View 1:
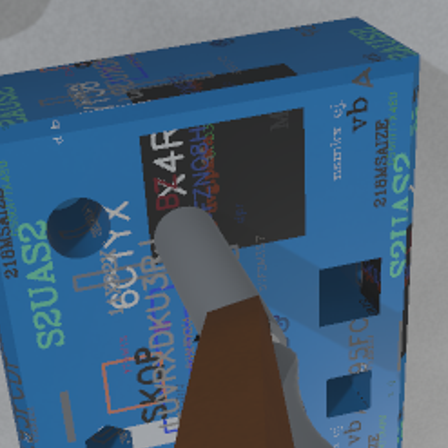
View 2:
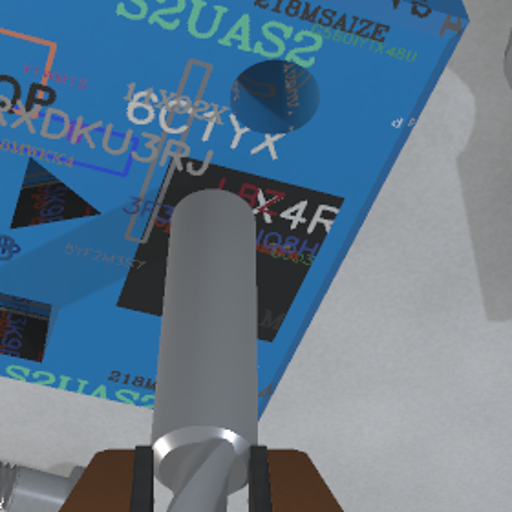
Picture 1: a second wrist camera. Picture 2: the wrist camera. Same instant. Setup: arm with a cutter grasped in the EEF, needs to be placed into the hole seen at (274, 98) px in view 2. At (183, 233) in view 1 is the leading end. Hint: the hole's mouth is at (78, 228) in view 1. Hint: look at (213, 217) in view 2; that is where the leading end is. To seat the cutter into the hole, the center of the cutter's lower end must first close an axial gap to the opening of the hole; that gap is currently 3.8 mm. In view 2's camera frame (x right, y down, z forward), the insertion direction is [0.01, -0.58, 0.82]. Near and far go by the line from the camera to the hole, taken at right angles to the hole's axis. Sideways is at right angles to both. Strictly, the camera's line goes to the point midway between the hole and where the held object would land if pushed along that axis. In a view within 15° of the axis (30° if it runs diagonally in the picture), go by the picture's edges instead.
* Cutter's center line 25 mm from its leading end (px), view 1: (230, 317)
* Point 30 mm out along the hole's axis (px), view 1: (122, 324)
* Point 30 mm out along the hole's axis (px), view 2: (290, 296)
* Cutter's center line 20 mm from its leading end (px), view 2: (208, 348)
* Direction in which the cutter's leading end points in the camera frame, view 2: [0.04, -0.55, 0.83]
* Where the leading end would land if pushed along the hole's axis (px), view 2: (213, 196)
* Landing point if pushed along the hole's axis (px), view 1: (177, 223)
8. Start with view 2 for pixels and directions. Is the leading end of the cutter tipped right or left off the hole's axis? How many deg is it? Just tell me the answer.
1° right
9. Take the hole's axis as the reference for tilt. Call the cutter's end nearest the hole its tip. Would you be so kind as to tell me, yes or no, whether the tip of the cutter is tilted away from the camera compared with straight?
Yes
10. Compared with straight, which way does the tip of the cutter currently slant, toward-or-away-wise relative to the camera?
Away from the camera
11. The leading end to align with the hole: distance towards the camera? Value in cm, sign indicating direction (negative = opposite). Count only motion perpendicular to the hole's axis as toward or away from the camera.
1.32
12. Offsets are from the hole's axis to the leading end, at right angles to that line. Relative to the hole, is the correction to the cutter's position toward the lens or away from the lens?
Toward the lens
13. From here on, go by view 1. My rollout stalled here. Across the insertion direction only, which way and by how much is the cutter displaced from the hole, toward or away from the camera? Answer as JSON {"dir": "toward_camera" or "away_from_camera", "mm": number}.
{"dir": "away_from_camera", "mm": 7.1}
